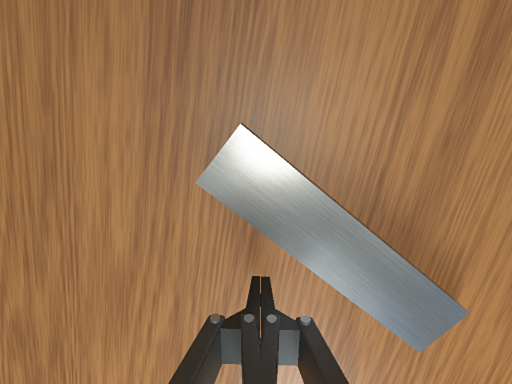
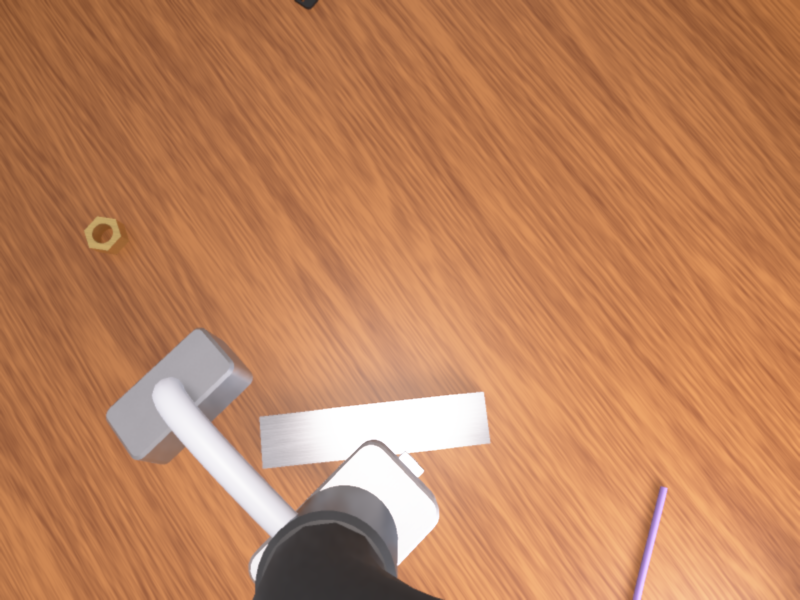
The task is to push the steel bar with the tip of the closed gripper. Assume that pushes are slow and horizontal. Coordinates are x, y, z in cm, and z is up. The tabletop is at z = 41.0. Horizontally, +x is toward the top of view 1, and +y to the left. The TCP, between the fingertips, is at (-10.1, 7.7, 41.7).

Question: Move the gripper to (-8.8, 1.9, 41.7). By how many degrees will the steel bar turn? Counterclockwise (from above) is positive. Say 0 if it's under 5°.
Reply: 16

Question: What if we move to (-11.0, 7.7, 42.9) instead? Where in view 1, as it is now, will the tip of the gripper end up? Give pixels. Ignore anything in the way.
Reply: (260, 318)

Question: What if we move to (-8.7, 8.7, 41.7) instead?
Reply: (244, 270)
